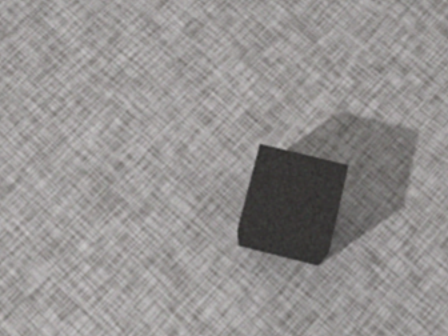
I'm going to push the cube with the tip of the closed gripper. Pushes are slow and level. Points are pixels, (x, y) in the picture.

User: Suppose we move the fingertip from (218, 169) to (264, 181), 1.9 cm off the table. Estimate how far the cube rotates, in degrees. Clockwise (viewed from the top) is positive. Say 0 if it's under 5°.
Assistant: 22
